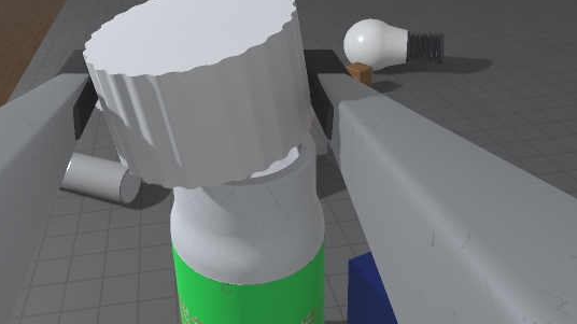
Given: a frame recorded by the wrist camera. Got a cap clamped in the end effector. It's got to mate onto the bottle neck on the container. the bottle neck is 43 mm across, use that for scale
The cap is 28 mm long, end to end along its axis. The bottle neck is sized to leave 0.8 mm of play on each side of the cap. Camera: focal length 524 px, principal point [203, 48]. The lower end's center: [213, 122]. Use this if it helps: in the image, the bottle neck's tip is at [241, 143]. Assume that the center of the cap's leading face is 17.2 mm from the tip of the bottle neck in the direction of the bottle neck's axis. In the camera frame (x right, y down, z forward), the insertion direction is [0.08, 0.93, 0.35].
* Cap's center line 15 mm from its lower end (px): [200, 70]
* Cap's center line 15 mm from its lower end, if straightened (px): [209, 67]
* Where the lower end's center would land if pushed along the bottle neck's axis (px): [218, 179]
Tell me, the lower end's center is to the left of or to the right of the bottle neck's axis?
Left
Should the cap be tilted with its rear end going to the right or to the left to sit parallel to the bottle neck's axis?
Right
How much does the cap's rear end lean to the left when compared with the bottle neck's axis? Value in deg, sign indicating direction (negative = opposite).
+8
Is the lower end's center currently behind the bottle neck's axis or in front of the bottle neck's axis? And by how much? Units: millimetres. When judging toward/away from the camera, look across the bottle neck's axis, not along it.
In front, 17.2 mm
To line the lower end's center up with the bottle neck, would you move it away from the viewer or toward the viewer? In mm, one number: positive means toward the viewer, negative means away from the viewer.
-17.2
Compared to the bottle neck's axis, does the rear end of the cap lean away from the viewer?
No
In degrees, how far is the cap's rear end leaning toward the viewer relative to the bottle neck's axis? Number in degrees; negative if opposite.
+4
